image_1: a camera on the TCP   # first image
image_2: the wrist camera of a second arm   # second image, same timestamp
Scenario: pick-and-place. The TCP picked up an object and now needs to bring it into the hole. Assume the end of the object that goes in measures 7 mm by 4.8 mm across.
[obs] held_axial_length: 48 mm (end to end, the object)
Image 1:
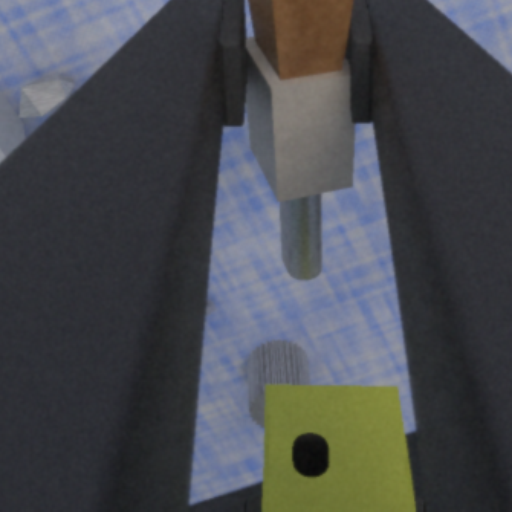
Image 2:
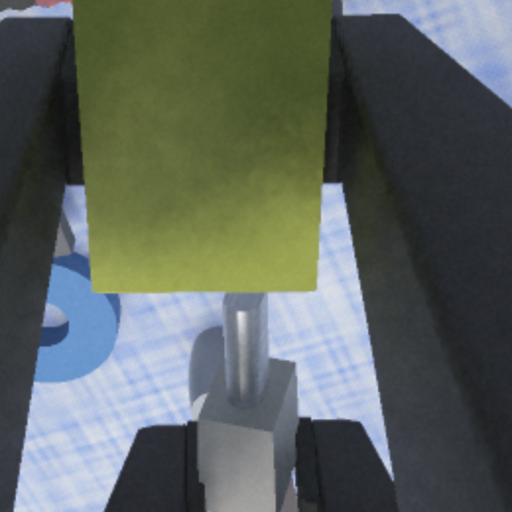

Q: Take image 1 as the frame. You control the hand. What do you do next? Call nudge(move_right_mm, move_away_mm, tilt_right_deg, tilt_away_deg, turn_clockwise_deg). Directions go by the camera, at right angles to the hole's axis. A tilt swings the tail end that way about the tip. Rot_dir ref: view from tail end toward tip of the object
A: nudge(1.9, -10.0, 2, 0, 17)
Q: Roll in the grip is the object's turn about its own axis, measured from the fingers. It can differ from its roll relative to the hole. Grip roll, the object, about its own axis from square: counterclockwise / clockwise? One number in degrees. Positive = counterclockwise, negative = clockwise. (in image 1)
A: +17
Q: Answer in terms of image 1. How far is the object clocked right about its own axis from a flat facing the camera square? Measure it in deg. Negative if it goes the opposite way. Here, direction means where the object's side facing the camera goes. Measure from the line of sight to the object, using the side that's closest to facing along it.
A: +17
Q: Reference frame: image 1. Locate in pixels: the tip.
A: [301, 264]
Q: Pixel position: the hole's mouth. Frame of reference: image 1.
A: [310, 454]
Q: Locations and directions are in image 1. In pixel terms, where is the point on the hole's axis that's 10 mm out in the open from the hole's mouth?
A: [312, 399]
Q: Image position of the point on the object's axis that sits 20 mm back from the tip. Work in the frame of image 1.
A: [298, 134]
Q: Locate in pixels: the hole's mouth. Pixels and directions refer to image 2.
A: [236, 172]
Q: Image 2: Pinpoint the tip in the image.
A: [245, 293]
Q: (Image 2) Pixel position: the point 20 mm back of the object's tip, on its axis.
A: [249, 416]
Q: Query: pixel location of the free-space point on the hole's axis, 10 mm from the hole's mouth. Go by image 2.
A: [236, 251]
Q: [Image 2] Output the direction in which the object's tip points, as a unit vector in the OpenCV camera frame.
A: [-0.05, -0.86, -0.50]
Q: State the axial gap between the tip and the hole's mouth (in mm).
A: 24
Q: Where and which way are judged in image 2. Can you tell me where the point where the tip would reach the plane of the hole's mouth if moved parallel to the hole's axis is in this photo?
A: [247, 121]
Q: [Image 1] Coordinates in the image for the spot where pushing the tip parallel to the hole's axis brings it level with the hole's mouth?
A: [298, 396]
